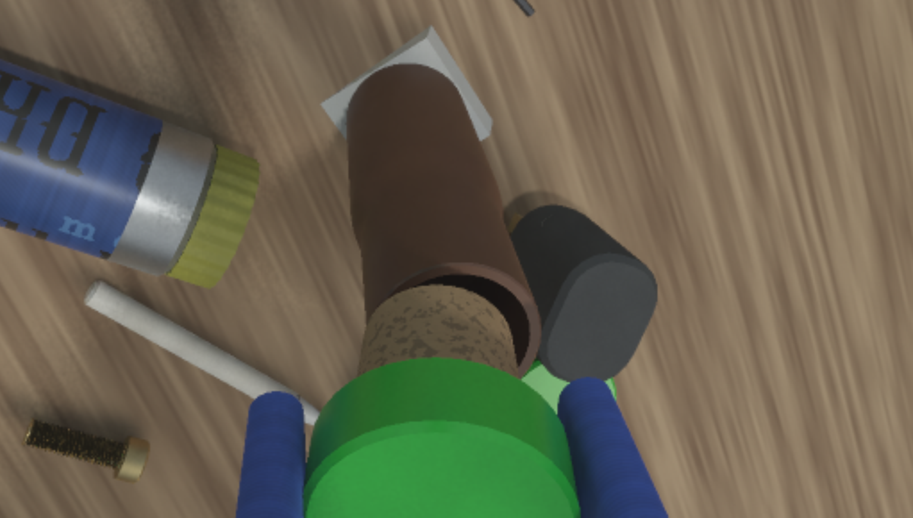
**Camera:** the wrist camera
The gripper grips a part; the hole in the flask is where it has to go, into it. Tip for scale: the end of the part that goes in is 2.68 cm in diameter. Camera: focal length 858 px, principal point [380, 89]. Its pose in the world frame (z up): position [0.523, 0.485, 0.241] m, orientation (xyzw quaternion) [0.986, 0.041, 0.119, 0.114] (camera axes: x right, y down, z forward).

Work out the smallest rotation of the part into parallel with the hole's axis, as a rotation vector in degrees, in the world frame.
[-6, 6, 0]
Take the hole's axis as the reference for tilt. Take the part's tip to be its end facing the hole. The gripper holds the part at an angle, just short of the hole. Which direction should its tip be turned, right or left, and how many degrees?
Left, 7 degrees
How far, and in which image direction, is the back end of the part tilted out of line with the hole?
7° to the left
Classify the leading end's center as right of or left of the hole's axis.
left
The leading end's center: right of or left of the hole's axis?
left
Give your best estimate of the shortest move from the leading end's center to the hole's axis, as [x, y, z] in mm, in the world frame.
[5.0, -4.9, 0.2]
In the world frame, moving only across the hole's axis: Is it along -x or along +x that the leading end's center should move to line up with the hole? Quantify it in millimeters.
5.0 mm +x
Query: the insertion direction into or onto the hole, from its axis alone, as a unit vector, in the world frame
[0.15, 0.13, -0.98]
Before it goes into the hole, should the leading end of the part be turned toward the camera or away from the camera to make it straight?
away
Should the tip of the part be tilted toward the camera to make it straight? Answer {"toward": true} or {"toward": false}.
{"toward": false}
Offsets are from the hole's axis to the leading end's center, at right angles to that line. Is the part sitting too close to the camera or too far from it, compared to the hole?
Too close
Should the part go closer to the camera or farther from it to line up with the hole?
Farther
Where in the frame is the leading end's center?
[437, 344]
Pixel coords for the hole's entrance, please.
[454, 339]
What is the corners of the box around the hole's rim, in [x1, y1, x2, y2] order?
[379, 274, 529, 401]
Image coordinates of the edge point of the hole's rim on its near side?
[442, 275]
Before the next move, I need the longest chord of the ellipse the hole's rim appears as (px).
152
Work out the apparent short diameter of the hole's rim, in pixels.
125
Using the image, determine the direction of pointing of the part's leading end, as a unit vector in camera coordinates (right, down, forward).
[0.05, -0.43, 0.90]
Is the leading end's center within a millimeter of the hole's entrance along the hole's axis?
no
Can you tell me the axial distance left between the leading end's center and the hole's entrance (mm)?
8.7
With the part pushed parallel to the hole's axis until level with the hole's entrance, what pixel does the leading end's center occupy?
[431, 314]
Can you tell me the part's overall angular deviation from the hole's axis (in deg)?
8
